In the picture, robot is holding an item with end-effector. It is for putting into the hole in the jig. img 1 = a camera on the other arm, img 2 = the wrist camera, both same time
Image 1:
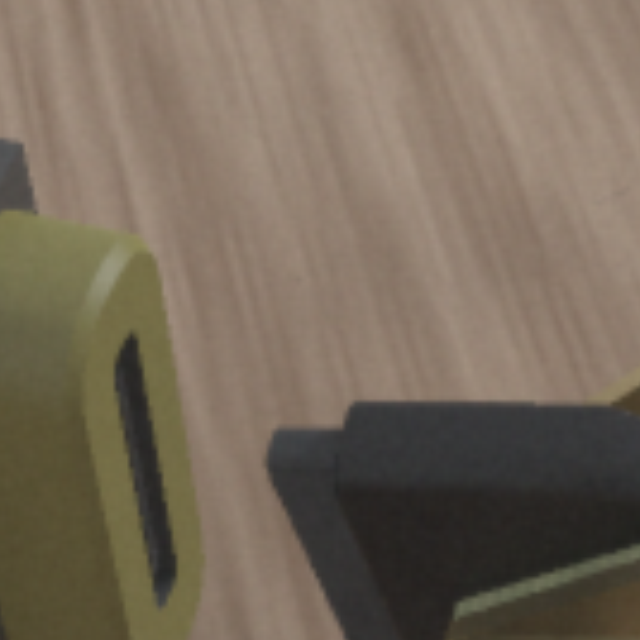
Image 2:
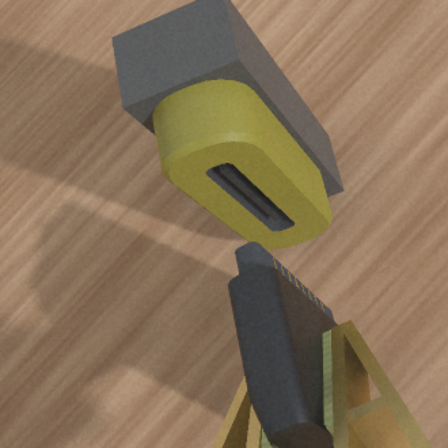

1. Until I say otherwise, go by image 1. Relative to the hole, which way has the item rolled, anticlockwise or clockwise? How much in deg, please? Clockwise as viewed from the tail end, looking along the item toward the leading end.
4° anticlockwise
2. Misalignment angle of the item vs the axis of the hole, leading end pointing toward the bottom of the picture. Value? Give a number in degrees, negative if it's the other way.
10
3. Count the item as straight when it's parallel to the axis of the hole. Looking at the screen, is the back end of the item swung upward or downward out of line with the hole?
upward
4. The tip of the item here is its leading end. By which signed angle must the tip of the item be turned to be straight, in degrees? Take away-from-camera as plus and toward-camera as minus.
-7°
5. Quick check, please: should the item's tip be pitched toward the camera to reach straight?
Yes
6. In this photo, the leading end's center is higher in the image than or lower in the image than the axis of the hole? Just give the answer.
Lower
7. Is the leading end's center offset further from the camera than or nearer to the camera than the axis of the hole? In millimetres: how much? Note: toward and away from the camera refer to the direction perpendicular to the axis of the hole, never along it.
5.8 mm further
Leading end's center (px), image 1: (323, 560)
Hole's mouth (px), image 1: (147, 478)
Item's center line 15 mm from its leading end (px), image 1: (490, 565)
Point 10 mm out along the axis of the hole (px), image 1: (259, 502)
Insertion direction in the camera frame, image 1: [-0.97, -0.20, 0.14]
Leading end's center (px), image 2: (286, 283)
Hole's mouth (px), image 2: (254, 200)
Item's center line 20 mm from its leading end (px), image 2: (310, 380)
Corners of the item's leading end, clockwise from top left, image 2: (231, 249), (254, 238), (333, 312), (313, 321)
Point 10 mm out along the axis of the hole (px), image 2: (265, 249)
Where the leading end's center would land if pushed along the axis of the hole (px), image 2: (270, 212)
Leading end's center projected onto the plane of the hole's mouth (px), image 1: (158, 524)
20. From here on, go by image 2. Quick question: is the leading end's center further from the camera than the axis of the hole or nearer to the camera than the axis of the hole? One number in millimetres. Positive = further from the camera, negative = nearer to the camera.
6.5
